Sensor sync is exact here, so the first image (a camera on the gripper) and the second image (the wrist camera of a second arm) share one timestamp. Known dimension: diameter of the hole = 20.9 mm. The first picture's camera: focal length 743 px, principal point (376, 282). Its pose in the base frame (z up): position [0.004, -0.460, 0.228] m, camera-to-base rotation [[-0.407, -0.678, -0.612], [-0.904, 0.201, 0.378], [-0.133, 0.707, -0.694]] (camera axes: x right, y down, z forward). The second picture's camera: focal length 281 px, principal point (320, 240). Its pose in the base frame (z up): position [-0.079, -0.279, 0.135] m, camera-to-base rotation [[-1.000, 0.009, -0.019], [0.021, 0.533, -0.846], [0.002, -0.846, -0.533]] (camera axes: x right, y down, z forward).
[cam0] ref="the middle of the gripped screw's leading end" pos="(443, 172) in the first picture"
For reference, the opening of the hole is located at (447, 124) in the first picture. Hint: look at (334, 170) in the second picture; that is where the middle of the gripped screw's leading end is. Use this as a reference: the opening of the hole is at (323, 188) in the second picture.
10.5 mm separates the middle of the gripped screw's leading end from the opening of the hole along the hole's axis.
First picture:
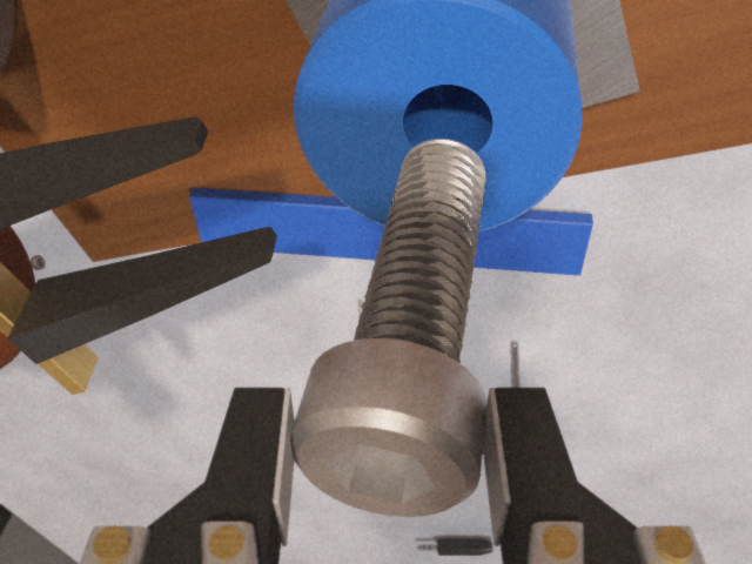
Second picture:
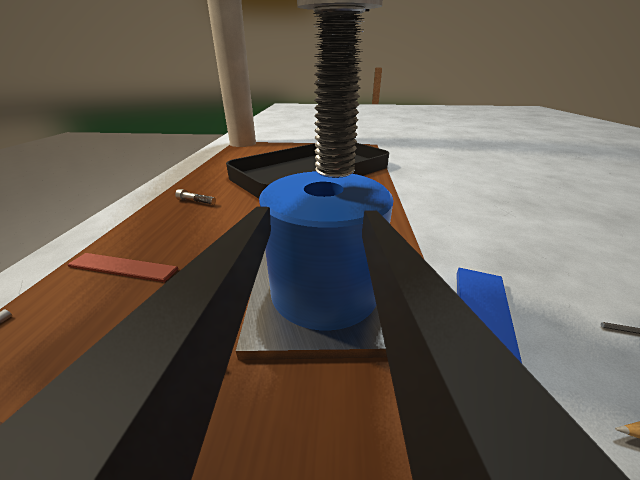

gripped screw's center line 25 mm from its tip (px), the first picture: (428, 246)
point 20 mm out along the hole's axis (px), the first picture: (441, 176)
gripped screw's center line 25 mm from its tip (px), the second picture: (336, 117)
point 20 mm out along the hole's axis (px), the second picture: (323, 150)
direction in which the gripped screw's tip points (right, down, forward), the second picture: [0.00, 0.81, 0.58]
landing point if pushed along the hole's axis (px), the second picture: (334, 190)
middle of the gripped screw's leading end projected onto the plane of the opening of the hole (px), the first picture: (446, 145)
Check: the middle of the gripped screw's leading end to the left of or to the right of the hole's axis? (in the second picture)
right
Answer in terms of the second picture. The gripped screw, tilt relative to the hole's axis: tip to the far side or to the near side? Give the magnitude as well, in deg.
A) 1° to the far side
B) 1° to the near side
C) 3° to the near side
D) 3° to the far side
D
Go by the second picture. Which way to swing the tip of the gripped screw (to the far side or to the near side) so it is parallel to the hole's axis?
near side
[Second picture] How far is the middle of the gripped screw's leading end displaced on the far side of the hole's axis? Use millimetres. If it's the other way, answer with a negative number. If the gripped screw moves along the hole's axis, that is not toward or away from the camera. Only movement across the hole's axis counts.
-2
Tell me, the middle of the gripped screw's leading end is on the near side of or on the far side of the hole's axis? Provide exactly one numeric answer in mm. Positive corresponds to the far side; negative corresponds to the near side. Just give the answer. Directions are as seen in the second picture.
-2
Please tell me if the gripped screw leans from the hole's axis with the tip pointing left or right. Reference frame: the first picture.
right
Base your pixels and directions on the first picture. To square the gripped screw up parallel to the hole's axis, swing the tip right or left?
left
